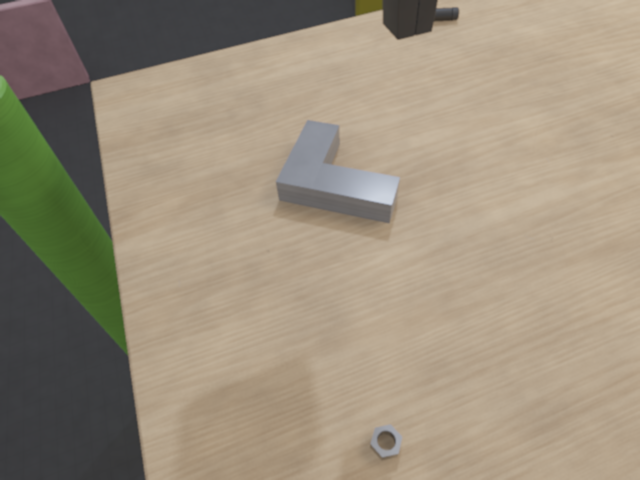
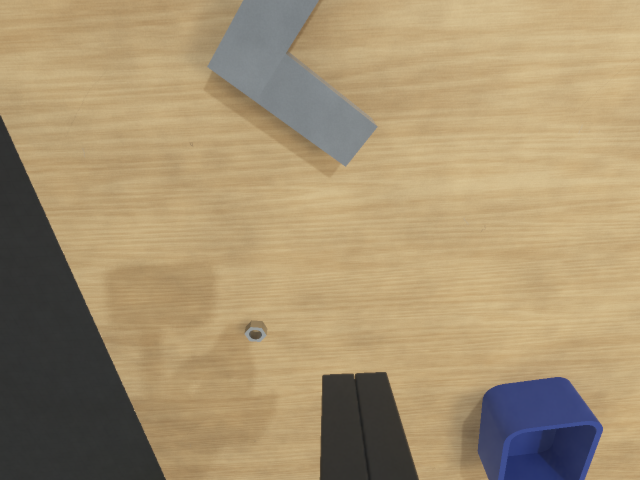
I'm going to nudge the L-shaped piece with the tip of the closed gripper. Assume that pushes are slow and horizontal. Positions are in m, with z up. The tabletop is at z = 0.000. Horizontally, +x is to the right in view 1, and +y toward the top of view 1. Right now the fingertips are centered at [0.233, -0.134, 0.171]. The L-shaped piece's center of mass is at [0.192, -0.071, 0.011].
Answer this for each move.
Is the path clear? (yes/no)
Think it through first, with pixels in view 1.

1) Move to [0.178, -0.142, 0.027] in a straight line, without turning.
Path of the gripper's tip: [406, 27] to [310, 230]
Height above the table: 0.171 m to 0.027 m
Nothing is in the way.
Answer: yes
